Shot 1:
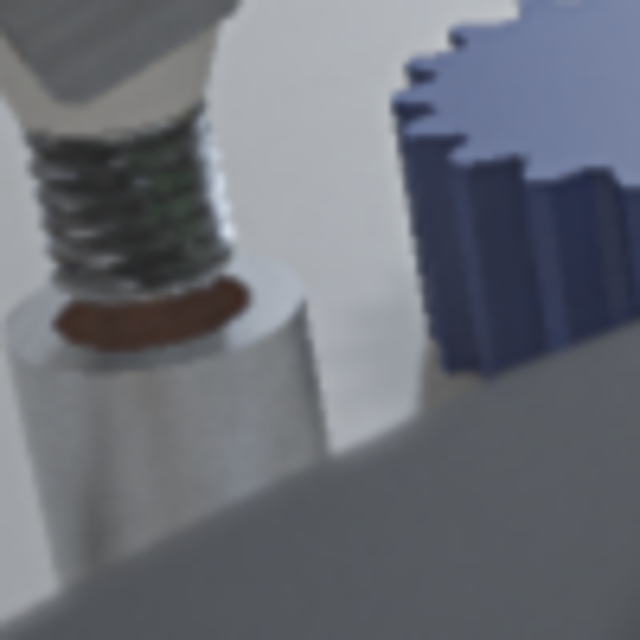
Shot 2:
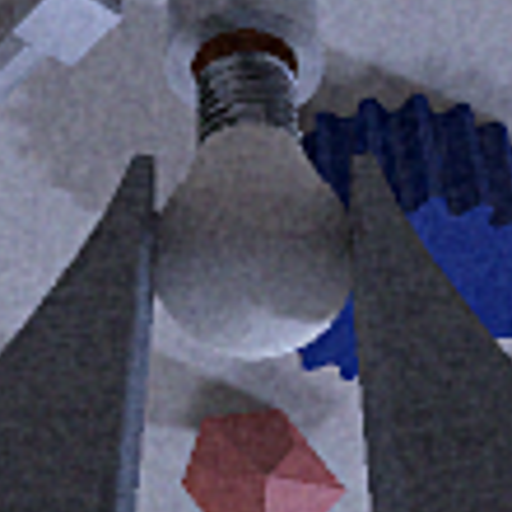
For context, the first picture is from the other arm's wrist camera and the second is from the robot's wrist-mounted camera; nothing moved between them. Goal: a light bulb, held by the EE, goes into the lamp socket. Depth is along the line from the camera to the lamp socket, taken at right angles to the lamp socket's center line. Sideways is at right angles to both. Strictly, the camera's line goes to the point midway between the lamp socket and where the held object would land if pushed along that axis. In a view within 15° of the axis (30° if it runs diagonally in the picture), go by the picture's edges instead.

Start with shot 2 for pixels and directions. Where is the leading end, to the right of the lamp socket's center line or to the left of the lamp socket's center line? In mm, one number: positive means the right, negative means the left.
+0.1
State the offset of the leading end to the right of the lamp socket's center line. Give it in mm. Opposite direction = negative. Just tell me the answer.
+0.1
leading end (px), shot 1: [144, 269]
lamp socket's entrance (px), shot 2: [244, 67]
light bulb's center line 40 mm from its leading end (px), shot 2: [256, 324]
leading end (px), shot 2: [246, 84]
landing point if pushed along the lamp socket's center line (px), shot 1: [152, 308]
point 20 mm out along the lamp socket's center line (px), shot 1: [105, 64]
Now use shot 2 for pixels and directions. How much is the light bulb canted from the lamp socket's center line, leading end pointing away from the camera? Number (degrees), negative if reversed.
0
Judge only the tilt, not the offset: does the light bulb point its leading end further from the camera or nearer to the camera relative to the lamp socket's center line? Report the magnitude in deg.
0°
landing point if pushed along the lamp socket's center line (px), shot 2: [245, 67]
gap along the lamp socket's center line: 3.3 mm
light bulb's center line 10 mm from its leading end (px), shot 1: [120, 147]
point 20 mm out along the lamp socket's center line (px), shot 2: [249, 176]
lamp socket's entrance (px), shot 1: [153, 309]
